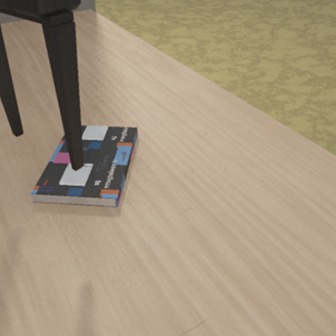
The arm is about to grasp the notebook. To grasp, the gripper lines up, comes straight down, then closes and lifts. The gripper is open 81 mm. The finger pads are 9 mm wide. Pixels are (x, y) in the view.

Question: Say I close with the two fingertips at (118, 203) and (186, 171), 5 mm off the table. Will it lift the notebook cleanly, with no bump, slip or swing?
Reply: No.
